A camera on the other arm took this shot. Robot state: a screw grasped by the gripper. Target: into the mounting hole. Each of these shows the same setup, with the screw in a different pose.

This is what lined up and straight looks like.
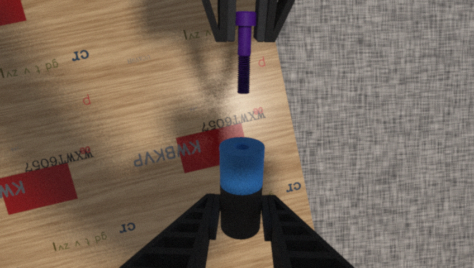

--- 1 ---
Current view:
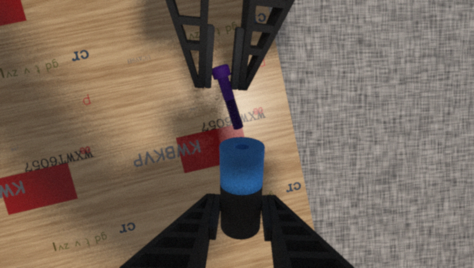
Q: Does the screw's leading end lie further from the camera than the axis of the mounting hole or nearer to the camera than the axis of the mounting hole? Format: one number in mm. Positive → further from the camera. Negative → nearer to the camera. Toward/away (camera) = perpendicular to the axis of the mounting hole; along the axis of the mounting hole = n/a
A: 9.3
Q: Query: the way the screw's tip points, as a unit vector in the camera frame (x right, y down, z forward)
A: [0.29, 0.89, 0.35]

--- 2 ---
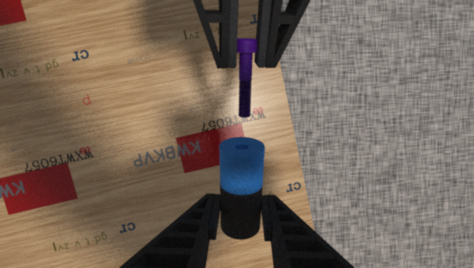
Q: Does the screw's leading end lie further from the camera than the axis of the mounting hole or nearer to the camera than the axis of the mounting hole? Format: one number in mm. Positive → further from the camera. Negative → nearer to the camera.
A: -1.8
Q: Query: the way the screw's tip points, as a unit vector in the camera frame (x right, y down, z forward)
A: [-0.01, 0.92, 0.38]

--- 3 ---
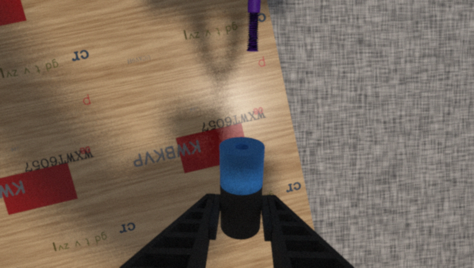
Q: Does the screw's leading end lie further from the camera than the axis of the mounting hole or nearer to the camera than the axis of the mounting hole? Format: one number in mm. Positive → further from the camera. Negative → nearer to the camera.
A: 8.1
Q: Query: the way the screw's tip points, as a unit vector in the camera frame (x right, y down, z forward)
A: [-0.01, 0.92, 0.38]

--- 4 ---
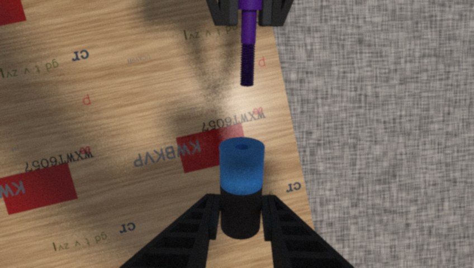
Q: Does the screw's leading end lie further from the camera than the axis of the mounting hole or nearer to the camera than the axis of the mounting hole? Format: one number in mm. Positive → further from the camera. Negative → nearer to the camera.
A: -6.3
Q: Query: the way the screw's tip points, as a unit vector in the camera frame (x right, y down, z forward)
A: [-0.02, 0.90, 0.44]
